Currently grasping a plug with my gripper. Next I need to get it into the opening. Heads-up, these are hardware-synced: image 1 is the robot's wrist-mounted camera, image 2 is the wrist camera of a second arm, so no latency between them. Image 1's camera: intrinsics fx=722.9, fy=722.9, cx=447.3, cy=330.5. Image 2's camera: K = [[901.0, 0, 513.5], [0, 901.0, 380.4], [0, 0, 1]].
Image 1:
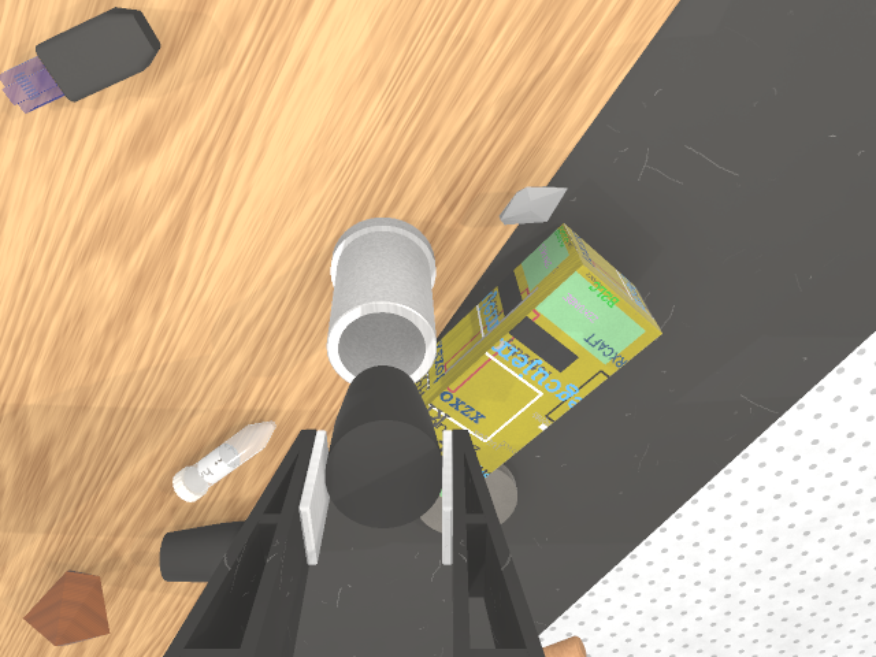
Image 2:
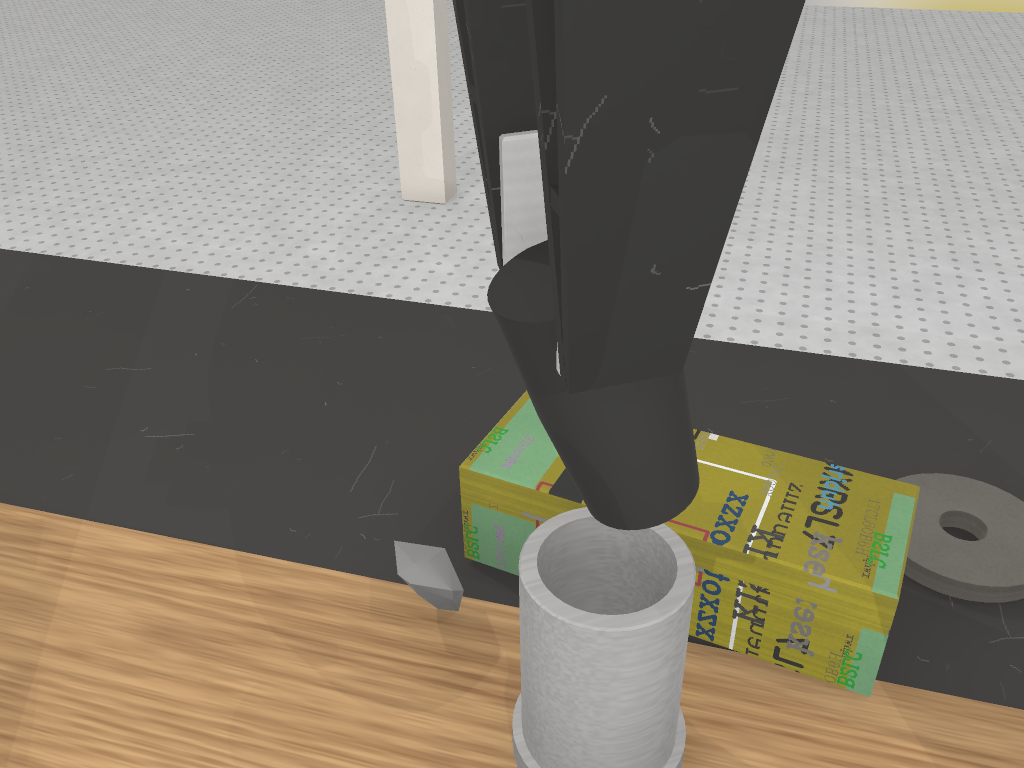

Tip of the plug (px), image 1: (382, 399)
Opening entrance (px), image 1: (382, 349)
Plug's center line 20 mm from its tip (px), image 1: (383, 429)
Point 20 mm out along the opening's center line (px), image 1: (381, 391)
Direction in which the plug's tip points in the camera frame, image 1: [-0.10, -0.28, 0.96]
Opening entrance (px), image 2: (606, 562)
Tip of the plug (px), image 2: (641, 487)
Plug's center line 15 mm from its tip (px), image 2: (620, 422)
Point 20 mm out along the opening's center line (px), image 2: (611, 475)
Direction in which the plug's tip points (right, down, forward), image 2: [0.31, 0.78, 0.55]
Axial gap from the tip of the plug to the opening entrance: 16.1 mm
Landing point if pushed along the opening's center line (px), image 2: (636, 555)
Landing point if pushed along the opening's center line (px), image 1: (383, 365)
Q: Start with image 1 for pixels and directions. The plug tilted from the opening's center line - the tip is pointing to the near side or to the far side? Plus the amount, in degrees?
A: 17° to the far side
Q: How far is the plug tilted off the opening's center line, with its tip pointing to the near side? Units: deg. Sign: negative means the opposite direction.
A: -17
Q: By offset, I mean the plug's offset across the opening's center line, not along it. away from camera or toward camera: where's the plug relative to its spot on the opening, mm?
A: away from camera, 5.8 mm
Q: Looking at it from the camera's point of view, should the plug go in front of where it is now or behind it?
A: front
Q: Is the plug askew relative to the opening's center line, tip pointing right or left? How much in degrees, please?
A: 1° left
